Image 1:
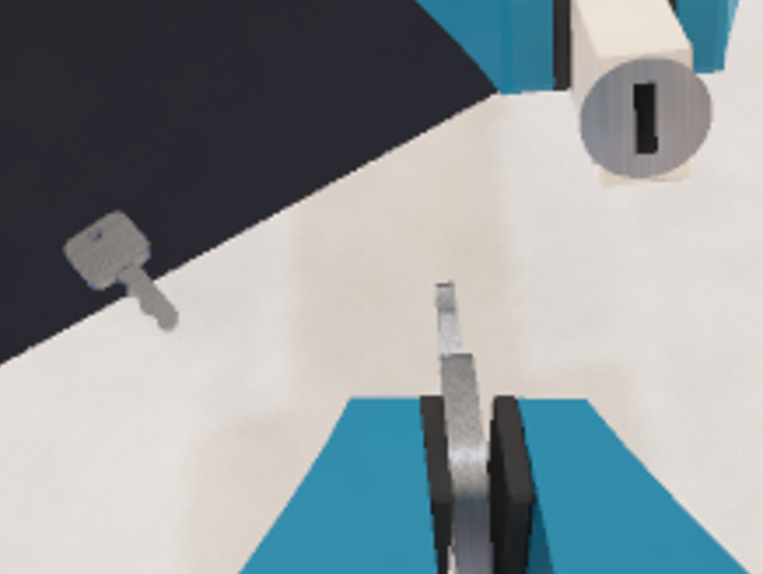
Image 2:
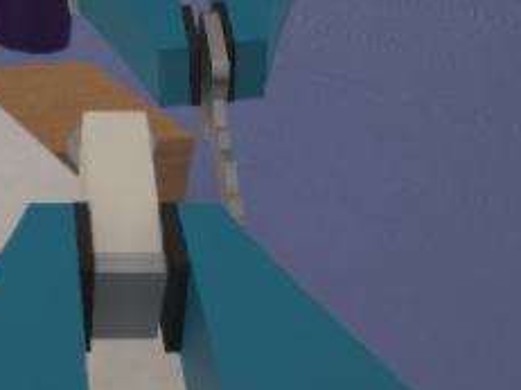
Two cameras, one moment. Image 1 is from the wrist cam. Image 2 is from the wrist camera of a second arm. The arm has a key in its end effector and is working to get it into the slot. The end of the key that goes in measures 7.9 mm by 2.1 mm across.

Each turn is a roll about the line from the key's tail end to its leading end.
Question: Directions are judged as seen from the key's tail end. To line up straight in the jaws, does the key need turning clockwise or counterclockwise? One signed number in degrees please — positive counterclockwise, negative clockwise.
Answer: -6

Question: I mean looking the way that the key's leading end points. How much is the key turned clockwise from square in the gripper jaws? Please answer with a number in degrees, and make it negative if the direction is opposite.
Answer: -6

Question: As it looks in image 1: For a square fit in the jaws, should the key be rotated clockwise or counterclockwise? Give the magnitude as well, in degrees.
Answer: 6° clockwise
